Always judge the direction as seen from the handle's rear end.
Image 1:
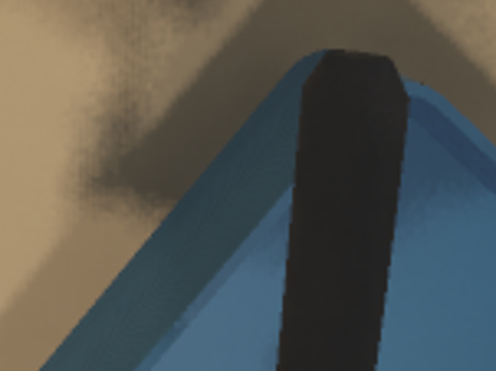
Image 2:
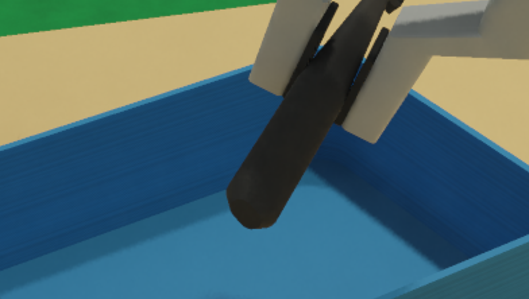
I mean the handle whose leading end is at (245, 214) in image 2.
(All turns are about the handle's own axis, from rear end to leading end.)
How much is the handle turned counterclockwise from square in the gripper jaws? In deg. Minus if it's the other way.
25.1

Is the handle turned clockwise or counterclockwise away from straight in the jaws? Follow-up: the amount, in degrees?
25.1 degrees counterclockwise
